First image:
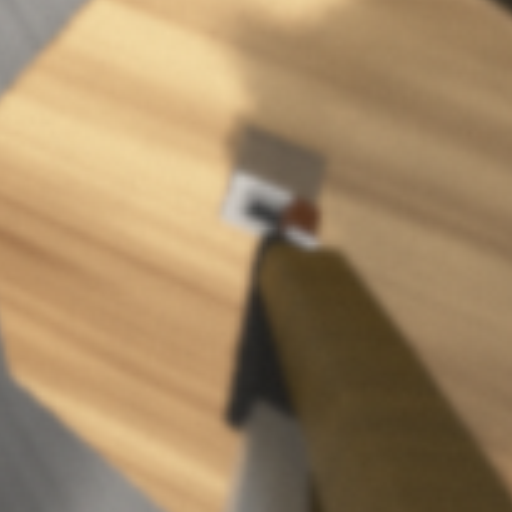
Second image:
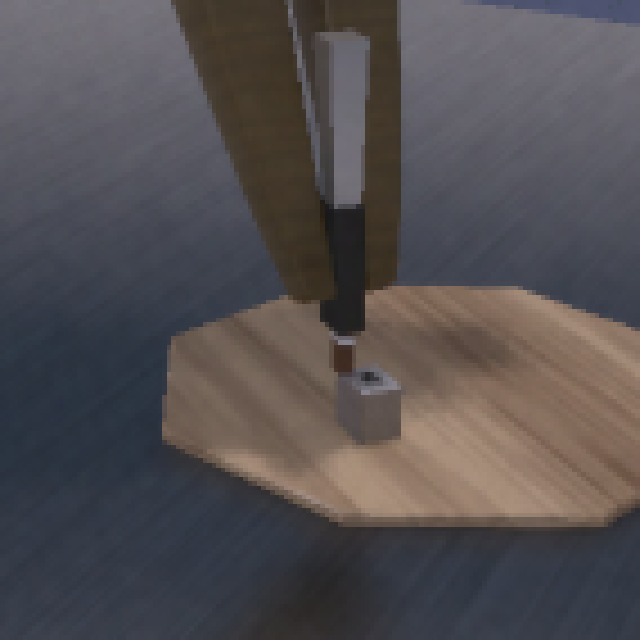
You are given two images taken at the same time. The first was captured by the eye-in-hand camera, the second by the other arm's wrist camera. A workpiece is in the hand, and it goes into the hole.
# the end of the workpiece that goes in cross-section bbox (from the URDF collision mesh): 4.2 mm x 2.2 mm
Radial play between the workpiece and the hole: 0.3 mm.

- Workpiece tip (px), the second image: (342, 371)
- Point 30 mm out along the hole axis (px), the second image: (378, 198)
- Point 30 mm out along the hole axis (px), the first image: (215, 450)
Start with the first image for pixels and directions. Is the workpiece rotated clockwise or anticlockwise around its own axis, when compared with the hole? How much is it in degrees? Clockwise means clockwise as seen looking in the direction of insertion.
Can't tell exactly from this view: probably between 37° clockwise and 4° anticlockwise. I'd look again from closer, or from another side.
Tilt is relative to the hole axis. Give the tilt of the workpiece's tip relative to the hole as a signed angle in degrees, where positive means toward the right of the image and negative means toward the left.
-2°
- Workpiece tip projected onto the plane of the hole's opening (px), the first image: (304, 207)
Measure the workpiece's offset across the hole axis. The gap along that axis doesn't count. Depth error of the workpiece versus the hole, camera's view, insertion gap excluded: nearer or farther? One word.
nearer
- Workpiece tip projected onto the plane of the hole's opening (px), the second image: (341, 372)
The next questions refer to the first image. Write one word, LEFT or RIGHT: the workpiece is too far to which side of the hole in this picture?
RIGHT
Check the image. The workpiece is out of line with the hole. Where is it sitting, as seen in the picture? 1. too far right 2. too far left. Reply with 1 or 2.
1
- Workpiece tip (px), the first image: (304, 208)
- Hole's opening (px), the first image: (266, 215)
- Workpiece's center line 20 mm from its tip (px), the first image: (285, 353)
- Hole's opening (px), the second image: (369, 377)
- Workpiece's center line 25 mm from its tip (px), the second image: (341, 223)
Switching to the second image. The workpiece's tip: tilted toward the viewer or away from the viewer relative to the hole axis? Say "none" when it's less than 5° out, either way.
none
